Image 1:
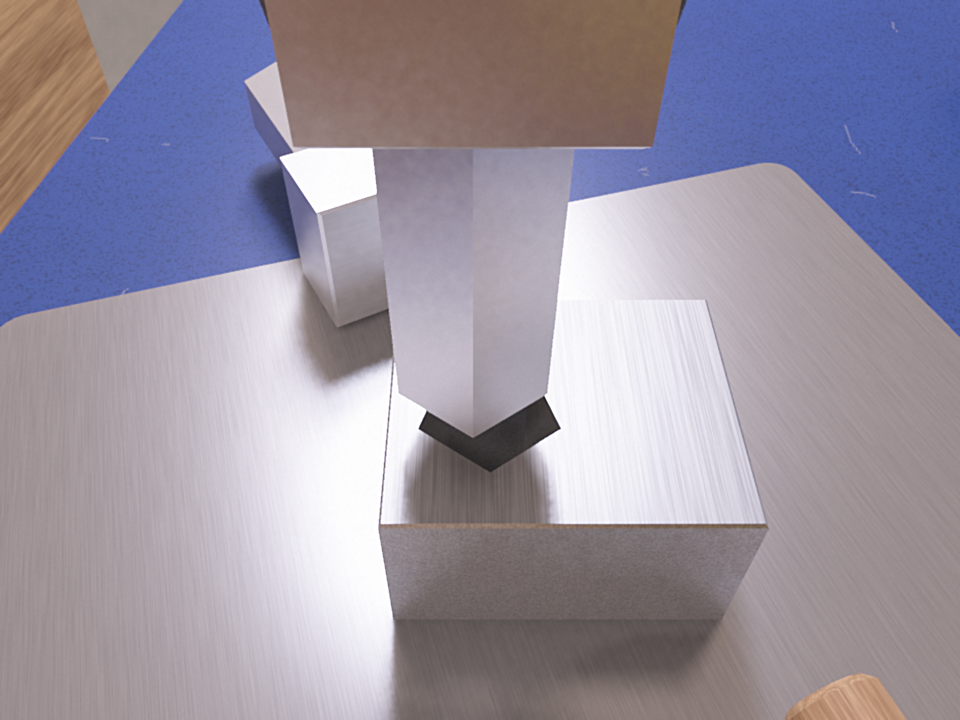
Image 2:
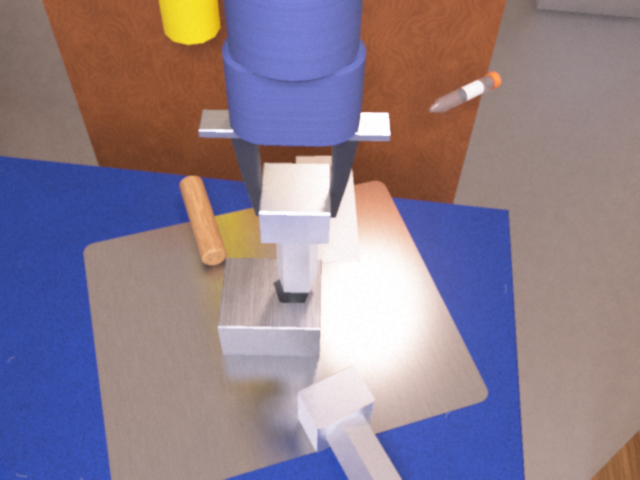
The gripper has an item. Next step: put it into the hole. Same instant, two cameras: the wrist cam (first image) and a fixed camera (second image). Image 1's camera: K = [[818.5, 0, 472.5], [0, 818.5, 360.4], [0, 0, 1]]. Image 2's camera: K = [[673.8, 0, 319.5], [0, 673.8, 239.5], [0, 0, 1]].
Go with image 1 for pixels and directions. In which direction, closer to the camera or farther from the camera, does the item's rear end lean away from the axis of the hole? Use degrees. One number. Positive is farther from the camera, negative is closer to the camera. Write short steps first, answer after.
If it were straight, the item would be seen about 41° from end-on
It's seen about 40° from end-on
Its rear end leans 41 - 40 = 1° closer to the camera, so its tip points farther from the camera
=> -1

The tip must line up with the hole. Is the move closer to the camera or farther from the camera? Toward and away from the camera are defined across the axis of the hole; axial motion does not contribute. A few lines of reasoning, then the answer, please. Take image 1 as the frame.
Image 1: tip at [472, 377], hole at [489, 410]
Image 2: tip at [297, 279], hole at [292, 288]
Let g be the gap along the axis, d the offset away from image 1's camera, and s the offset to the right in image 1
s ≈ -3.8 mm
In image 1 it looks 7.1 mm out along the axis: 0.62 g + 0.78 d + 0.01 s = 7.1
In image 2 it looks 7.6 mm out along the axis: 0.56 g - 0.83 d + 0.06 s = 7.6
Solving: g = 12.6 mm, d = -0.9 mm
=> farther
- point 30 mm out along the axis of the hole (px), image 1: [491, 320]
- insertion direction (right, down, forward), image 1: [0.00, 0.67, 0.74]
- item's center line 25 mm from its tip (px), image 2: [297, 260]
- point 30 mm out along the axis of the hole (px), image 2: [292, 267]
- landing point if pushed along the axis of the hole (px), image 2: [297, 287]
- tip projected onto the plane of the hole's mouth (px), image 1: [472, 413]
